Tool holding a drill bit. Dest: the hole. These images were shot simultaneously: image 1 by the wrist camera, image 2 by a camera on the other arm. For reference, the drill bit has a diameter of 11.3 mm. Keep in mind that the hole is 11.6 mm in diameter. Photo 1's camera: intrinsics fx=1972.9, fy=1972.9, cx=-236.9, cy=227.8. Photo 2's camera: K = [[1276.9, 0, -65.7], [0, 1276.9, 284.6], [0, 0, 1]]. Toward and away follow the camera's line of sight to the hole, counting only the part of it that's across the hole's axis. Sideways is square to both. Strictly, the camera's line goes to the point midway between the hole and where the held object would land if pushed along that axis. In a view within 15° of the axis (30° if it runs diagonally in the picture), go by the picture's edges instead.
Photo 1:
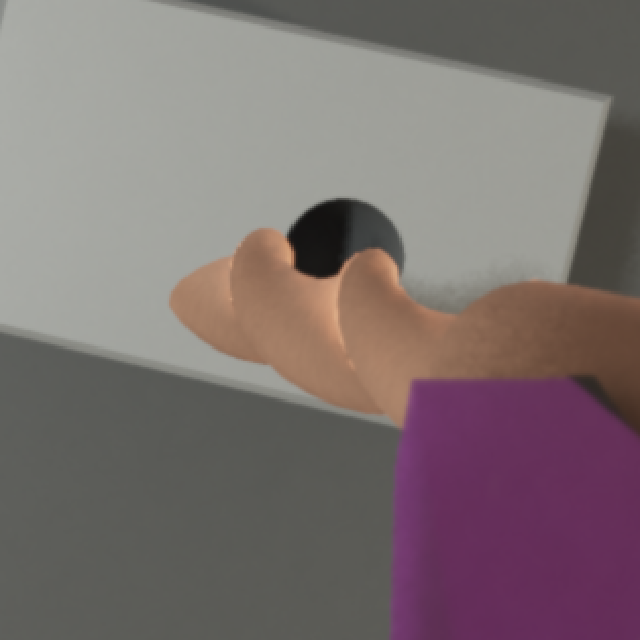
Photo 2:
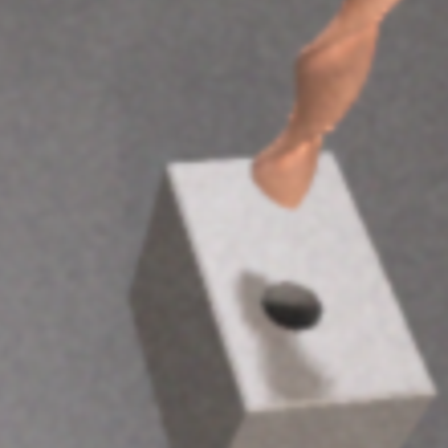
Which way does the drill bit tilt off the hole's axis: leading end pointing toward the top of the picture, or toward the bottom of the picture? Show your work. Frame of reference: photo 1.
Leading end at (230, 285)
50 mm back along its center line: (419, 348)
If it were straight, that would be at (340, 315)
The difference has a component of 32.2 px toward the bottom of the picture
At about 15.93 px/mm, that's 32.2 / 15.93 = 2.0 mm
Its back end leans asin(2.0 / 50) = 2° that way, so its leading end points toward the top of the picture
Final answer: up
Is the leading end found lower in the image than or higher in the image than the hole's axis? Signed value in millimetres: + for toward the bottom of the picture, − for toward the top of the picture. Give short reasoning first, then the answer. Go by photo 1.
Leading end at (230, 285), hole at (343, 257)
Gap along the axis ≈ 19.7 mm
Pushed straight in, it lands at (202, 277)
Its miss has a component of 20.6 px toward the bottom of the picture
Scale that way ≈ 10.24 px/mm
Offset = 20.6 / 10.24 = 2.0 mm
Final answer: 2.0
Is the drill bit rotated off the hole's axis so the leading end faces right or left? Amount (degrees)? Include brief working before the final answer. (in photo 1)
Leading end at (230, 285)
50 mm back along its center line: (419, 348)
If it were straight, that would be at (340, 315)
The difference has a component of 80.3 px right
At about 16.35 px/mm, that's 80.3 / 16.35 = 4.9 mm
Its back end leans asin(4.9 / 50) = 6° that way, so its leading end points left
Final answer: 6 degrees left
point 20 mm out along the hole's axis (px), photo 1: (388, 262)
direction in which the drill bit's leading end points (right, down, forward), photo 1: [0.00, -0.05, 1.00]
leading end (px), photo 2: (274, 188)
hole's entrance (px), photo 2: (292, 306)
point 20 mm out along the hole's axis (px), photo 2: (323, 239)
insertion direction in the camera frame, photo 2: [-0.05, 0.60, 0.80]
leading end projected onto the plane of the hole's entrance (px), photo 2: (247, 255)
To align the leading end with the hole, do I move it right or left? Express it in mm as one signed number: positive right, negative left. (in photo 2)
11.3
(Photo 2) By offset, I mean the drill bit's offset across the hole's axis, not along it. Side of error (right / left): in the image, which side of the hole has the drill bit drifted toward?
Left
